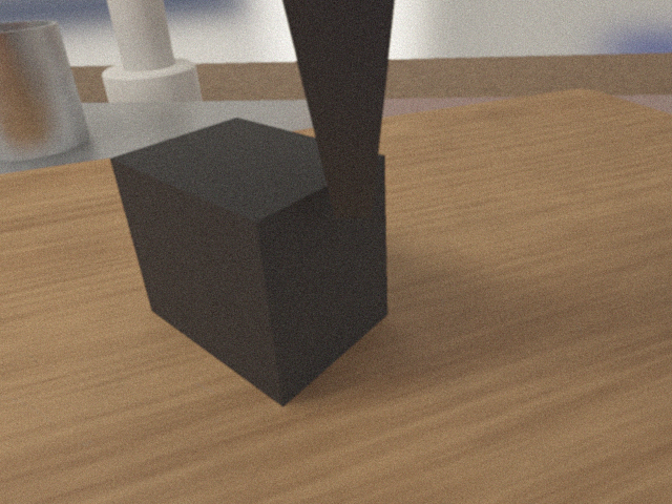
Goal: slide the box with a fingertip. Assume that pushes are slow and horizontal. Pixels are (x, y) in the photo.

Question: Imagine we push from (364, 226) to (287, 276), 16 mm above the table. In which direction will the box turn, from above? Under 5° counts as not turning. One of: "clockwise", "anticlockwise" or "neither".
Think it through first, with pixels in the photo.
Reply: In the photo, it goes mostly left.
The center of mass is at (256, 241). Projected to the push's height, it's at (262, 278).
The push's line passes below the center of mass.
Pushing left, below the center of mass, turns it clockwise.
Answer: clockwise
